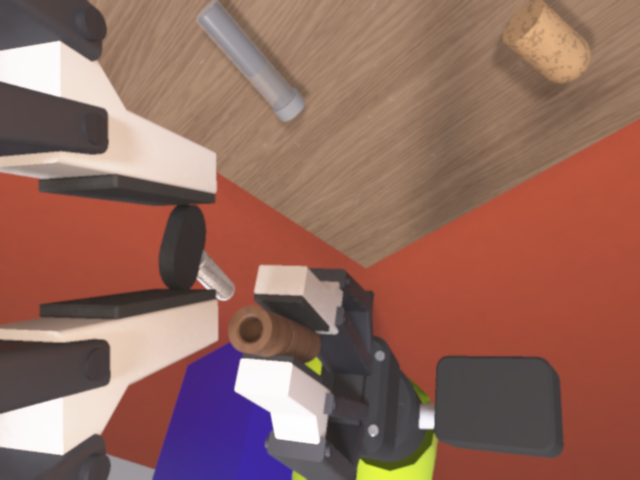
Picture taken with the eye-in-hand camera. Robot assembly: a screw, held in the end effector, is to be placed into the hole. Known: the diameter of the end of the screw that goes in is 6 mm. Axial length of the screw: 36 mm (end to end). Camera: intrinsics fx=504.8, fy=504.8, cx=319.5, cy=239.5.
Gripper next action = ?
Swing the screw's tail end 11° toward the bottom of the picture and 4° away from the viewer, pivoting on its tip. Move the screw 7 mm toward the bottom of the picture and 10 mm toward the viewer. Then push it straight in.
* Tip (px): [224, 290]
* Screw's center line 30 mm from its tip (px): [181, 244]
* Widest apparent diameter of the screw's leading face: 21 px
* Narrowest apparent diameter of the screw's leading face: 18 px
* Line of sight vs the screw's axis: 28°
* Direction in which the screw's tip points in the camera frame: [0.15, 0.43, 0.89]
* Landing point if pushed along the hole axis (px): [227, 291]
